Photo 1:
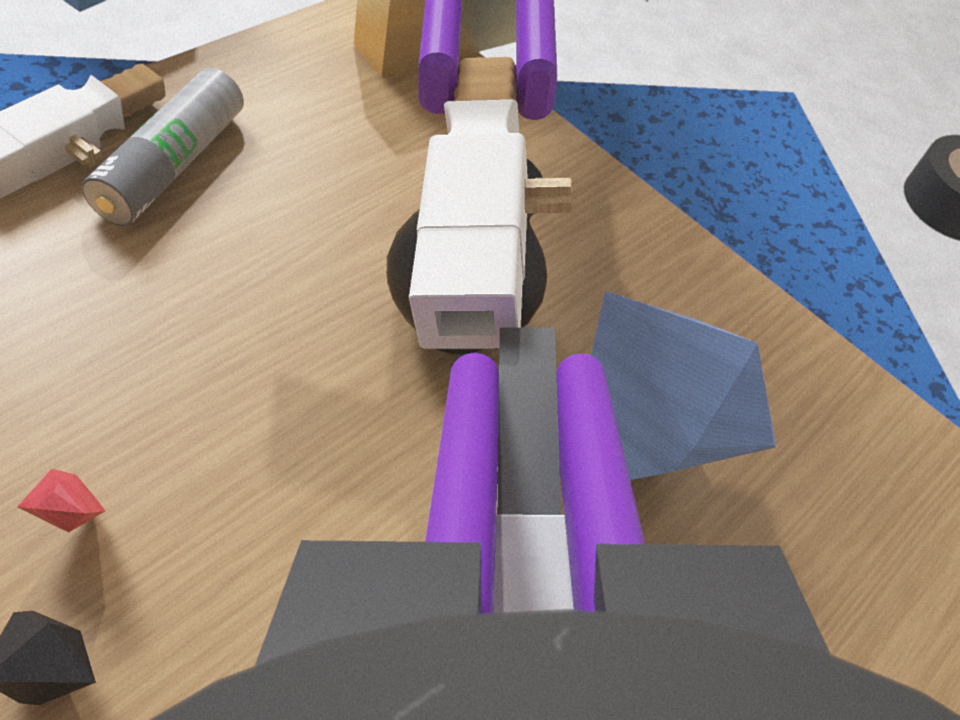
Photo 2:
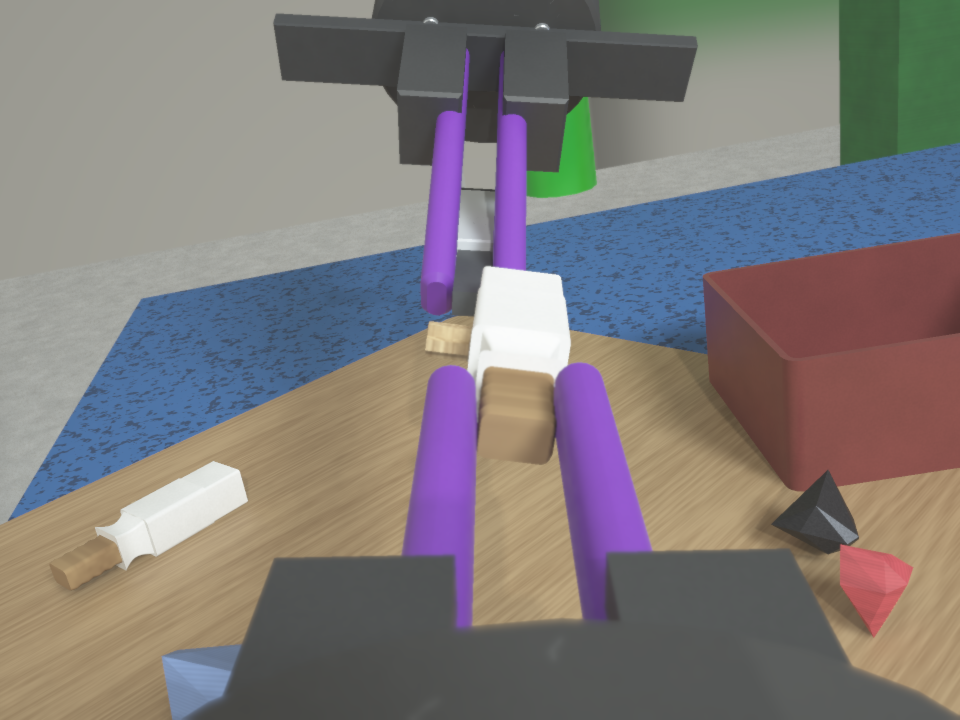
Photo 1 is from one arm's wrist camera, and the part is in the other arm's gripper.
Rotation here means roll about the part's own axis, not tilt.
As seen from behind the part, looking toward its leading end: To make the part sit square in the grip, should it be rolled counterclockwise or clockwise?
Counterclockwise
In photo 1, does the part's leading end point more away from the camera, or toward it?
Toward
